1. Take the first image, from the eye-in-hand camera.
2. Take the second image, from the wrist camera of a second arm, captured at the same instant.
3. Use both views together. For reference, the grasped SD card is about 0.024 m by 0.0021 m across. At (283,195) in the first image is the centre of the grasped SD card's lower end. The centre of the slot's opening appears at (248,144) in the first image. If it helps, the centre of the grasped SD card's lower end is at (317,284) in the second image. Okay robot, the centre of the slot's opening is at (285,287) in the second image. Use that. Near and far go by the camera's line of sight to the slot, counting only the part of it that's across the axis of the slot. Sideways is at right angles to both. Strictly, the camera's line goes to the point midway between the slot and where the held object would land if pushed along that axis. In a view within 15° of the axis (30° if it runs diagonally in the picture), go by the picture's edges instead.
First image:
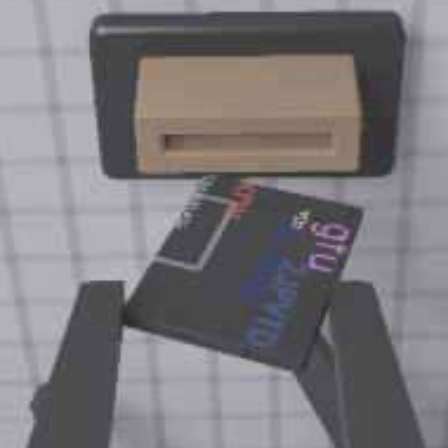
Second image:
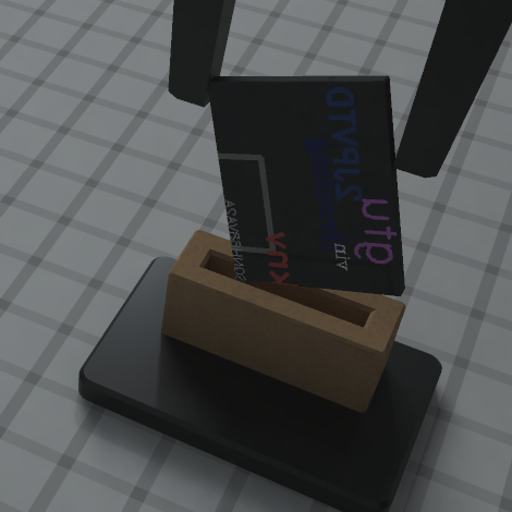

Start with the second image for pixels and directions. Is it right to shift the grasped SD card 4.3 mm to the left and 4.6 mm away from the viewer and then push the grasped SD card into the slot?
Not yet. Swing the grasped SD card's back end 17° to the right and 12° toward the viewer, pivoting on its leading end. Then make that move, and slide it straight in.
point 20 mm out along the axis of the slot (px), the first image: (250,246)
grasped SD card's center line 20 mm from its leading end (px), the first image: (240,282)
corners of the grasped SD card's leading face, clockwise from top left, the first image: (206,172), (363,207), (362,219), (206,183)
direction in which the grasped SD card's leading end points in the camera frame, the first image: [0.33, -0.38, 0.86]
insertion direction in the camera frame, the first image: [0.01, -0.54, 0.84]
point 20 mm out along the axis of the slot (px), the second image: (309,189)
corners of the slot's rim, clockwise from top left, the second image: (212,252), (371,310), (364,325), (203,265)
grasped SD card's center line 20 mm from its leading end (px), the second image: (303,160)
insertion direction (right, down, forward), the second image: [0.02, 0.72, 0.69]
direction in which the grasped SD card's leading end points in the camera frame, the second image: [0.22, 0.87, 0.43]
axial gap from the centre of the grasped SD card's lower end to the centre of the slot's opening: 6.7 mm
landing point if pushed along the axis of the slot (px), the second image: (309,315)
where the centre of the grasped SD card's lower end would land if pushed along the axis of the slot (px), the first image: (281,163)
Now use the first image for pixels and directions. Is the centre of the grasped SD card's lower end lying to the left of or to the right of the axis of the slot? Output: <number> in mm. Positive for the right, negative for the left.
4.9
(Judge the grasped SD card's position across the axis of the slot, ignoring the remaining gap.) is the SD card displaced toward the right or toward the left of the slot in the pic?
toward the right
